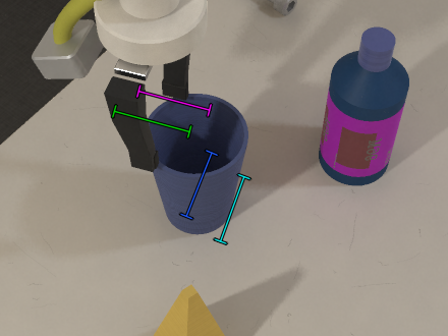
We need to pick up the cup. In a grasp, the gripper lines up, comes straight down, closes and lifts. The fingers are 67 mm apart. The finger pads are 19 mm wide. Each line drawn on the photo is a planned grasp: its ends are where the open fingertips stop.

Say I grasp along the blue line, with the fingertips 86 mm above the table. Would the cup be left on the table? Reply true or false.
false
